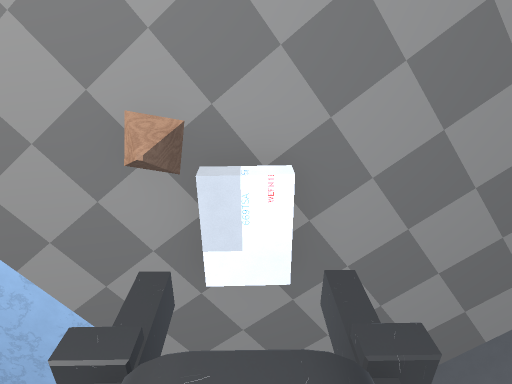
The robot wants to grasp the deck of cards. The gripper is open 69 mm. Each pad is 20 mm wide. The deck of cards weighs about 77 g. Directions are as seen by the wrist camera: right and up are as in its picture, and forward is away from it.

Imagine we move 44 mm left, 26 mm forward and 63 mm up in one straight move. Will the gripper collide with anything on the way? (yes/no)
no

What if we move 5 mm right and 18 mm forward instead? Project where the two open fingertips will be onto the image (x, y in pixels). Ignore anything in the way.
[192, 275] and [323, 274]
